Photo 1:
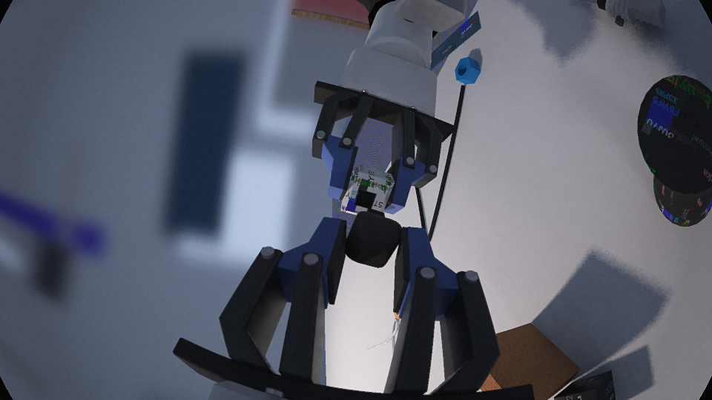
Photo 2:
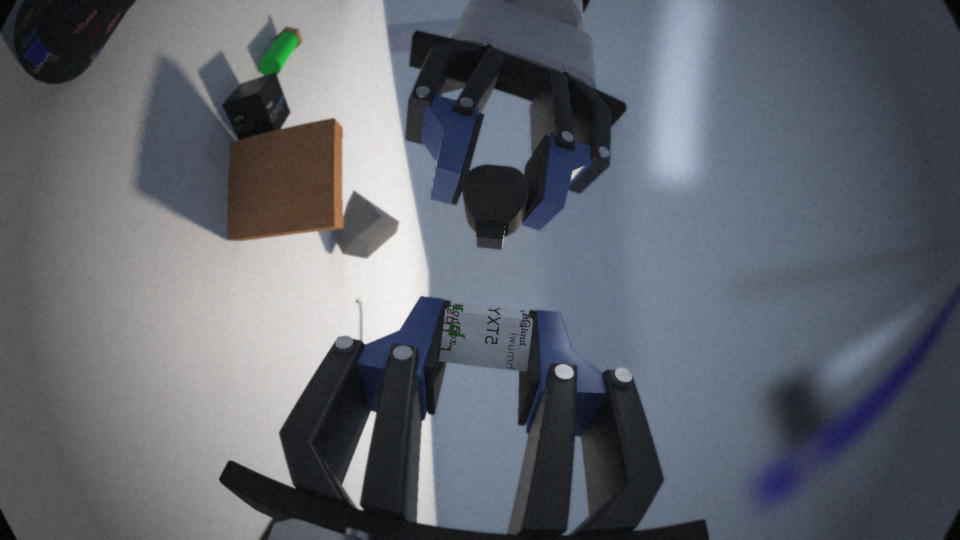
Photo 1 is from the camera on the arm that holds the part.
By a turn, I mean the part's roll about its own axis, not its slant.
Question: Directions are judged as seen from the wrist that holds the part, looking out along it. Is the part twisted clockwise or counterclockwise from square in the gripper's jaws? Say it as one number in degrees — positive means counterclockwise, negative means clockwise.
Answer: -16
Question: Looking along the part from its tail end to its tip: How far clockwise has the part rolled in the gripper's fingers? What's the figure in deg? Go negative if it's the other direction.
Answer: 16
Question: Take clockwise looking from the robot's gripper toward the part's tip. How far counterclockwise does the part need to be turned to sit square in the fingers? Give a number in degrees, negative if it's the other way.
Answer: 16
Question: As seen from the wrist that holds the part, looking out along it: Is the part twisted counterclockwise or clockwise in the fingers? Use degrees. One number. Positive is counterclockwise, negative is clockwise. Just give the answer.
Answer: -16
